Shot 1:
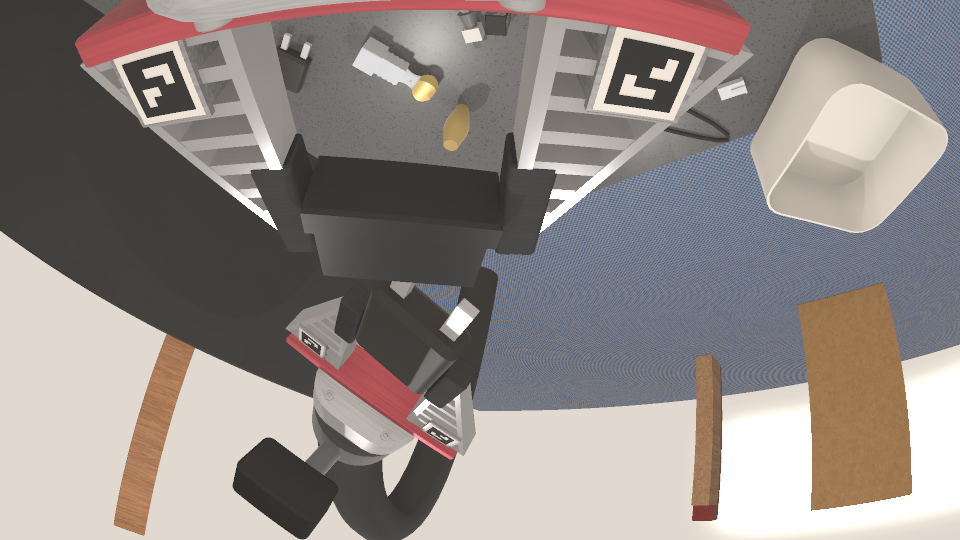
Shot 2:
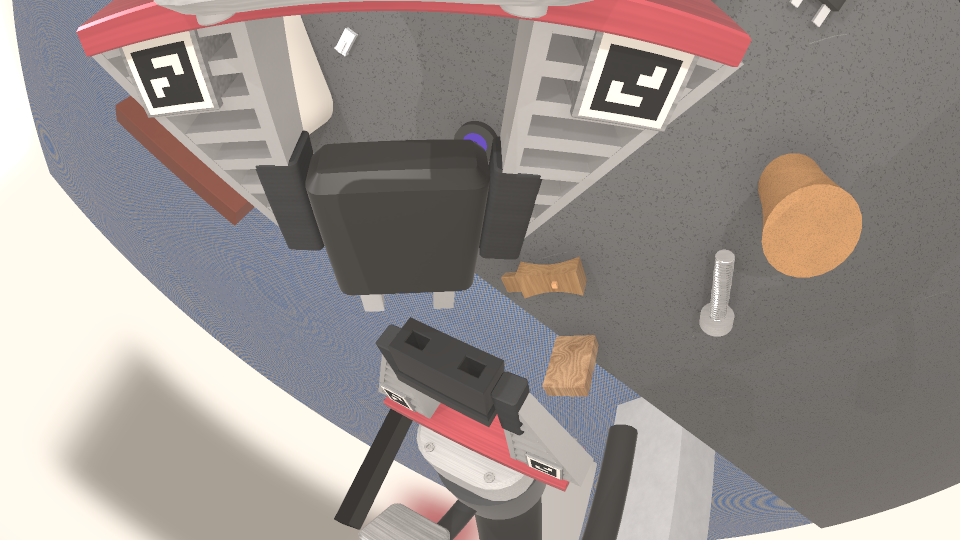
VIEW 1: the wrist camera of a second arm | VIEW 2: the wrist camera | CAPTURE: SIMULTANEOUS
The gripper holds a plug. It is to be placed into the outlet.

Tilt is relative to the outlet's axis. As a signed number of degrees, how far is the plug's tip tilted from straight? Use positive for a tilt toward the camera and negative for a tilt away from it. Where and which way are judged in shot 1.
-3°
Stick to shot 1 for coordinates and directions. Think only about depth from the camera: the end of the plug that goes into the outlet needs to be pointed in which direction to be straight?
Toward the camera
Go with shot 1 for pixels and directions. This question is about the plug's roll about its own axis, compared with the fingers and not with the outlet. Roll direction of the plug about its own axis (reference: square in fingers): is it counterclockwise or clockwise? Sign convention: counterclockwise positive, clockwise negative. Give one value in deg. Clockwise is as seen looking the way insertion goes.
+6
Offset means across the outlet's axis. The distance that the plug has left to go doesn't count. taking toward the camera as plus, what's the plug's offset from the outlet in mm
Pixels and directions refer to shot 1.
-3.8 mm
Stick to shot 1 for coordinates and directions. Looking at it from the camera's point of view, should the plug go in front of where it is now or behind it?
front
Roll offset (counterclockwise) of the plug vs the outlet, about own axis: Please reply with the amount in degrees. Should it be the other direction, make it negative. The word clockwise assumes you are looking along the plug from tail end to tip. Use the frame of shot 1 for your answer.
+36
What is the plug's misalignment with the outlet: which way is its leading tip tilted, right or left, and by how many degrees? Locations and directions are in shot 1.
Right, 12 degrees
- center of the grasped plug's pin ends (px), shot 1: (441, 284)
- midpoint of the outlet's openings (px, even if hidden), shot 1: (400, 259)
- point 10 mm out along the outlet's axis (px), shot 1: (399, 278)
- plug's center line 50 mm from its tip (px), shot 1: (402, 347)
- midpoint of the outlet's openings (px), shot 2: (443, 353)
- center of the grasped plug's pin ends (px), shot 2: (409, 305)
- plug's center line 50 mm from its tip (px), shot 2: (399, 198)
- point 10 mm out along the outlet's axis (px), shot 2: (439, 337)
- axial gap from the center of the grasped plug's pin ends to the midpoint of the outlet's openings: 0.0161 m
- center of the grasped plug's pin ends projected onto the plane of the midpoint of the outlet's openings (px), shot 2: (418, 332)
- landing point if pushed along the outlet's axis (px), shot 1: (448, 254)
